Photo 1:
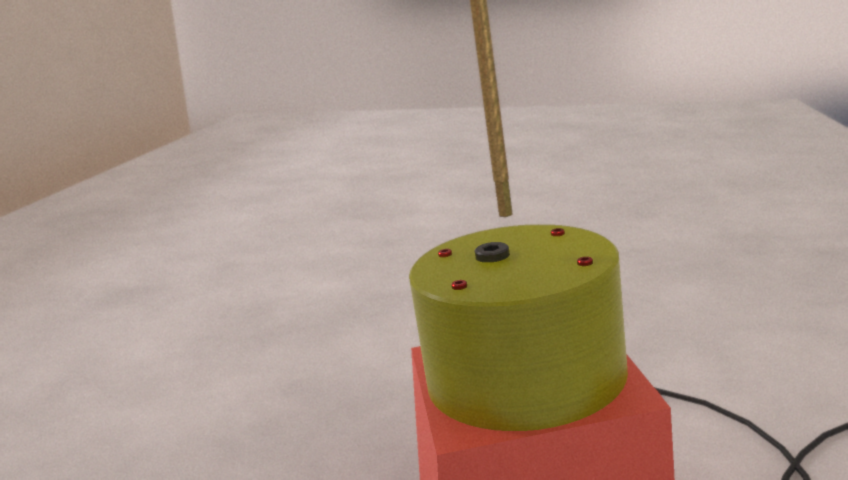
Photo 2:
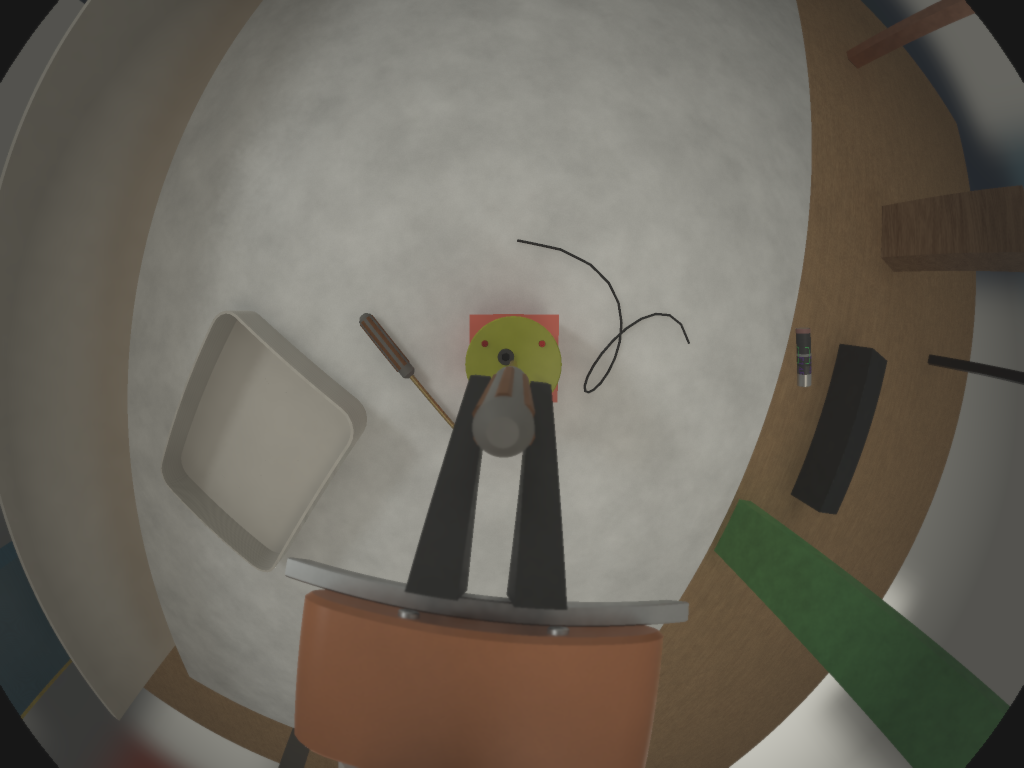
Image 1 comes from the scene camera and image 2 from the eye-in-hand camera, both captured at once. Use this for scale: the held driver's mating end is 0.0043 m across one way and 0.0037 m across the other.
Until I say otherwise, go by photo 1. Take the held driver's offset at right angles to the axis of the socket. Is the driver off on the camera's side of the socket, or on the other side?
the camera's side
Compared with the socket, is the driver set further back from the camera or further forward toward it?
Further forward
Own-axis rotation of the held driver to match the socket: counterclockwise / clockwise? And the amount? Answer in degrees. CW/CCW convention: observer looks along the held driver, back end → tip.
Hard to tell from this view: probably between 15° clockwise and 15° counterclockwise. I'd look again from closer, or from another side.
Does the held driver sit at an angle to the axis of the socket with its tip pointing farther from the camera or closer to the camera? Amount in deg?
1° closer
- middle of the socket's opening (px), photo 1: (491, 247)
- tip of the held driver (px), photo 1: (505, 215)
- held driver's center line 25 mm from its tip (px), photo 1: (494, 124)
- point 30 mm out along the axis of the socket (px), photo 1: (477, 142)
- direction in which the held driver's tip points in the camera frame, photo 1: [0.15, 0.94, 0.30]
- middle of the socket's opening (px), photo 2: (505, 357)
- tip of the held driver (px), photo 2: (513, 363)
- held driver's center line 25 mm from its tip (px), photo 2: (512, 368)
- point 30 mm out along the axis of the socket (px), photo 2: (503, 363)
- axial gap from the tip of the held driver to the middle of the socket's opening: 9 mm
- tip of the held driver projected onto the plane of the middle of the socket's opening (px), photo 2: (513, 361)
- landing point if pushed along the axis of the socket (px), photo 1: (509, 247)
